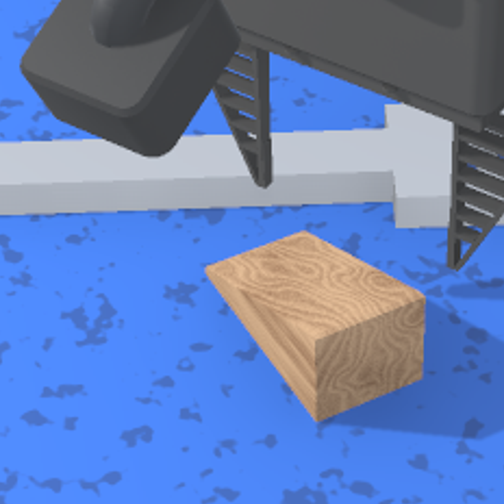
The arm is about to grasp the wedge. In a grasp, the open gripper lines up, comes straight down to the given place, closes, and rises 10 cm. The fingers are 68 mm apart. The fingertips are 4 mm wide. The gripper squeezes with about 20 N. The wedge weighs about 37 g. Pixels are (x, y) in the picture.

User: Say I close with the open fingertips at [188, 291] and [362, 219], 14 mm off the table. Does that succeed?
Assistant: No.
